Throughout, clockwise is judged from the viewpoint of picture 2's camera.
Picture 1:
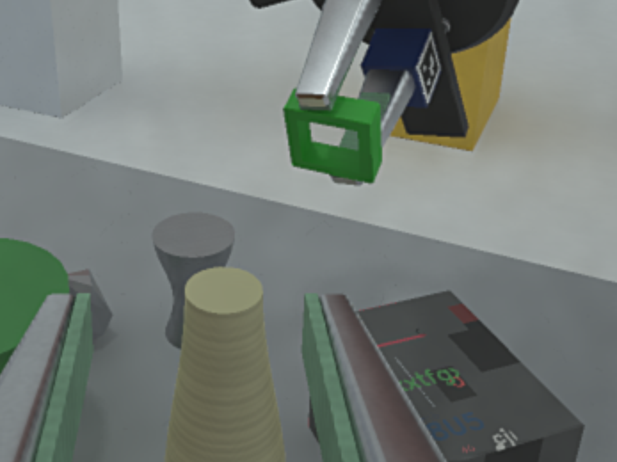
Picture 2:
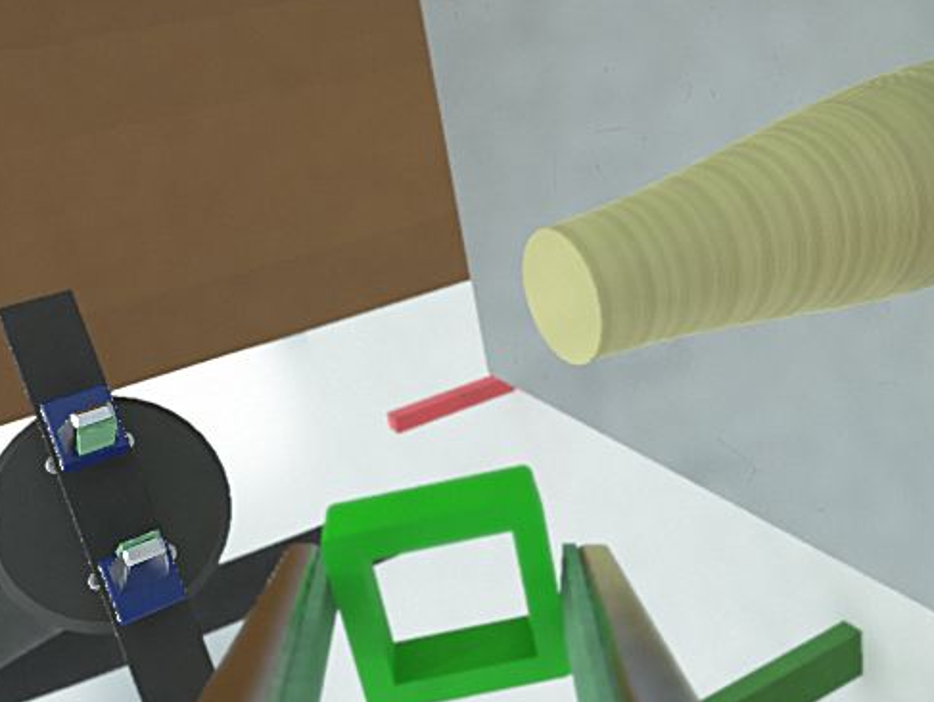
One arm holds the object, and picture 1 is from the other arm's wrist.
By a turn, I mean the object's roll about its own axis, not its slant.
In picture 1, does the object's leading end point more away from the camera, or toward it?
toward
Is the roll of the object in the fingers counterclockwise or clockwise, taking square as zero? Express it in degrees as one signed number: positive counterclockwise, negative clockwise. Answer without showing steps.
11
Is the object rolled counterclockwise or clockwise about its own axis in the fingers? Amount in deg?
11° counterclockwise
